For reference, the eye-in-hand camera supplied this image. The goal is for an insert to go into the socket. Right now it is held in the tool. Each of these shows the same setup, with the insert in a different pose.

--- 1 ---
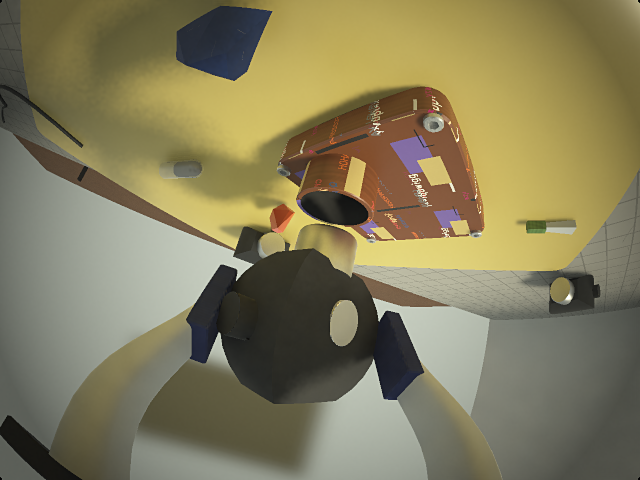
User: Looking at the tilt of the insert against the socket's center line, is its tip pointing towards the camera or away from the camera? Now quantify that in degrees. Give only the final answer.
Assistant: away, 4°
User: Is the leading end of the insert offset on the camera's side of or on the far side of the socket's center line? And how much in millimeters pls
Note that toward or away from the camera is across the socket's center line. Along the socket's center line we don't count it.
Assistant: far side, 7.0 mm
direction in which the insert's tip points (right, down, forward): [0.22, -0.90, 0.38]

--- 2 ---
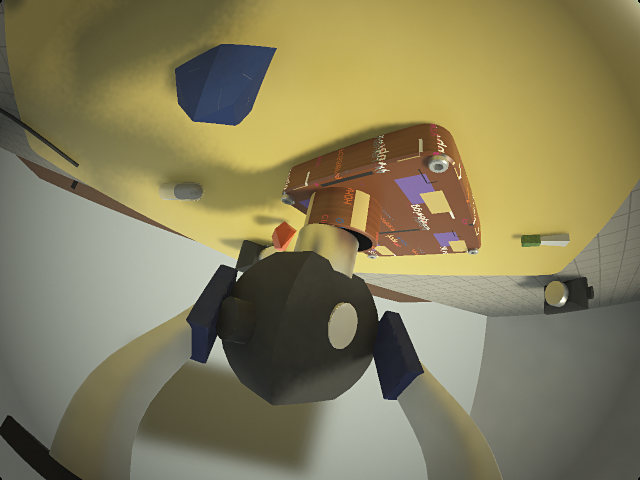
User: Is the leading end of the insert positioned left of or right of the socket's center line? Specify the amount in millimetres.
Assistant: left, 4.6 mm
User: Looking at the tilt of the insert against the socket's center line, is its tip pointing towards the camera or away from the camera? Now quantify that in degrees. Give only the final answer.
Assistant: 0°
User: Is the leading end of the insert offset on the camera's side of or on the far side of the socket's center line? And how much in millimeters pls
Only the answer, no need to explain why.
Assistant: camera's side, 3.7 mm
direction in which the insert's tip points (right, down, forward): [0.24, -0.92, 0.32]

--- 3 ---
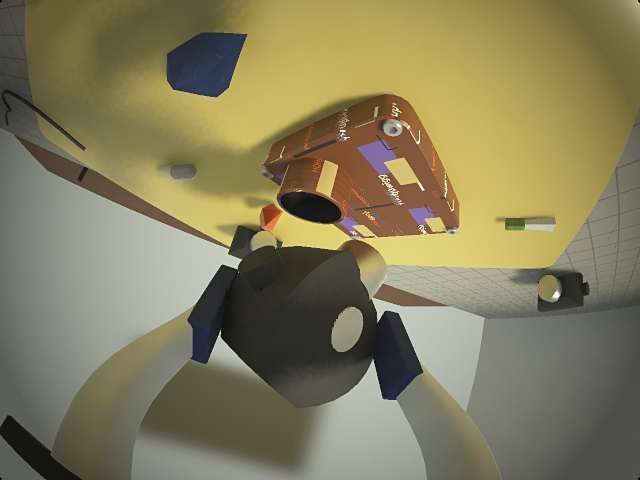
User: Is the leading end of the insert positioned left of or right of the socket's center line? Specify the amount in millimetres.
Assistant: right, 29.8 mm
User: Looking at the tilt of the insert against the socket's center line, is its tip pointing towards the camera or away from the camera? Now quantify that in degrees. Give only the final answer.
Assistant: away, 19°
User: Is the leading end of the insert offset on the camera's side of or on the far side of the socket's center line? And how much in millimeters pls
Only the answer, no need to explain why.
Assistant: far side, 5.6 mm
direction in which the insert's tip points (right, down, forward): [0.63, -0.57, 0.53]

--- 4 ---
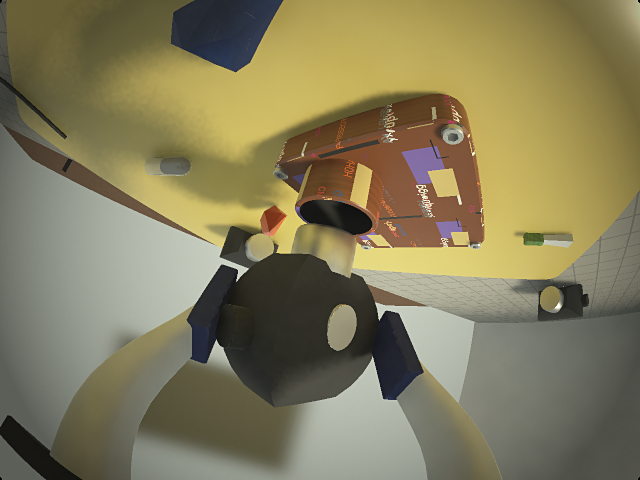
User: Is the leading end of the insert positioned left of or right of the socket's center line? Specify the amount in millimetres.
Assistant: left, 1.8 mm
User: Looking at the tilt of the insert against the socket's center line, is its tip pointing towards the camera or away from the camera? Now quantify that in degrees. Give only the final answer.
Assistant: towards, 4°
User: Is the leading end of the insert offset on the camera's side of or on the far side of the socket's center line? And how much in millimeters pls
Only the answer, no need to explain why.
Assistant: far side, 8.0 mm
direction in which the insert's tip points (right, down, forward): [0.21, -0.94, 0.26]

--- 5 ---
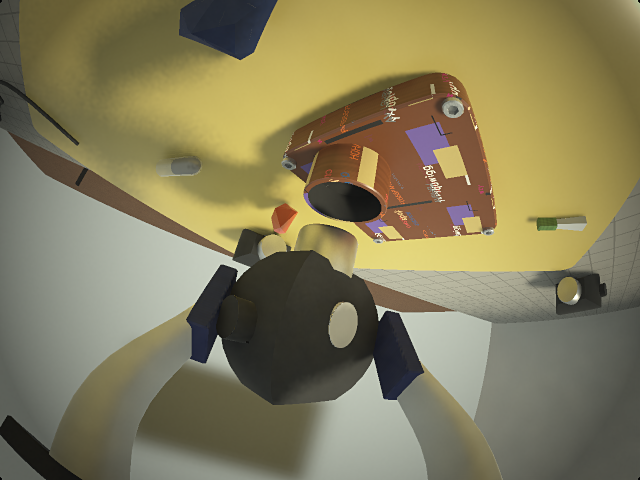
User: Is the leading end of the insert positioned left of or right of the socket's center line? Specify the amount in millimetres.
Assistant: left, 3.1 mm
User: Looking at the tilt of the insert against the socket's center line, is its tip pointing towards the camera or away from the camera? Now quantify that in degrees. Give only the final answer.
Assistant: 0°
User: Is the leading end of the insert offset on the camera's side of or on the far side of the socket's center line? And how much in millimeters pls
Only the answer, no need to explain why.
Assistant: far side, 13.8 mm
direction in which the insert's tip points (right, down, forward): [0.23, -0.91, 0.34]

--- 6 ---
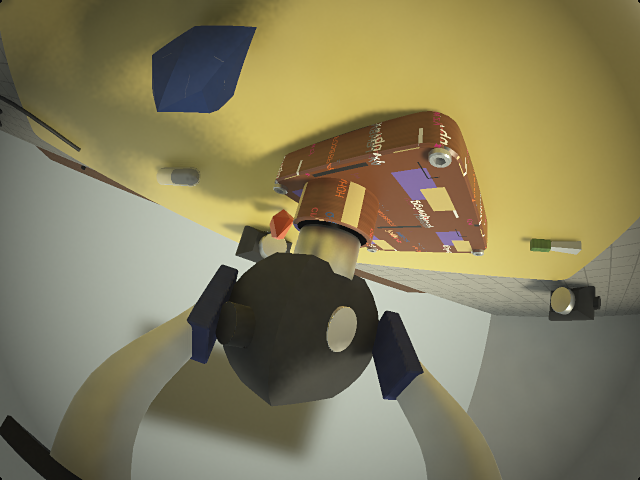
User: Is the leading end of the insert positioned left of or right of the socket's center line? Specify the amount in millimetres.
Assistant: left, 0.2 mm
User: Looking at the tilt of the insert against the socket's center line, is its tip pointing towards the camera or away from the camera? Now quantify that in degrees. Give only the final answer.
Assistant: 0°
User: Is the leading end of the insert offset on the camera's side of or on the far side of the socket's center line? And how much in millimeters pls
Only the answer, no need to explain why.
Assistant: far side, 1.5 mm
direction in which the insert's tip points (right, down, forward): [0.25, -0.93, 0.26]

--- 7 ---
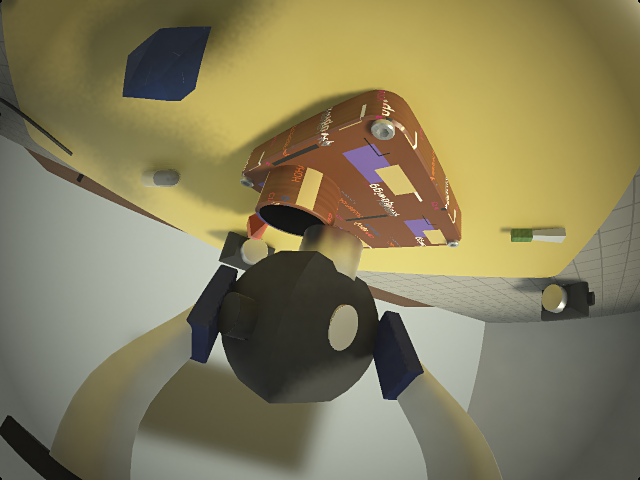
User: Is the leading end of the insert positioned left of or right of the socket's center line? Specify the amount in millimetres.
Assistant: right, 18.7 mm
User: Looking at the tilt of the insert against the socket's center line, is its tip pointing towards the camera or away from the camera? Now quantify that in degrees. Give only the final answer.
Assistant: away, 1°
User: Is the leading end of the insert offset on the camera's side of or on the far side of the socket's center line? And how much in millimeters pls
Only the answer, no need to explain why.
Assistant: far side, 3.3 mm
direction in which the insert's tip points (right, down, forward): [0.29, -0.90, 0.33]

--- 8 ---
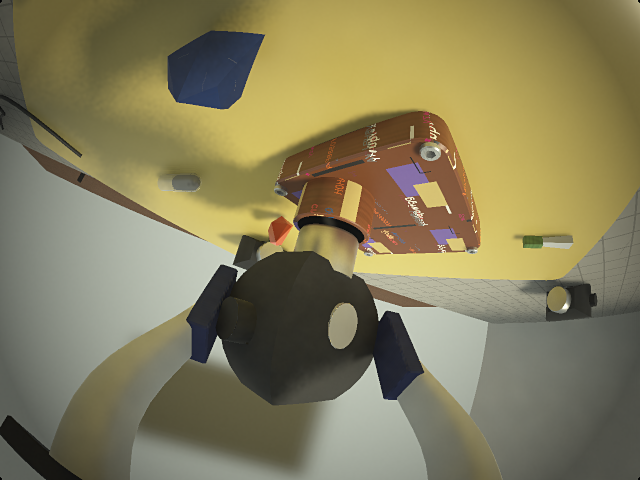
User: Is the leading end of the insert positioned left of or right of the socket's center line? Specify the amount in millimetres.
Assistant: 0.0 mm
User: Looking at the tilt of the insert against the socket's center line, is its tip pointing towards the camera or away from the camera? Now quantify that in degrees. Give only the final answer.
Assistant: 0°
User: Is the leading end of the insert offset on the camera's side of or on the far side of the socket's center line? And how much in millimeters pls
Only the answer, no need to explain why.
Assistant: 0.0 mm
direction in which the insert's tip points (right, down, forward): [0.24, -0.92, 0.32]
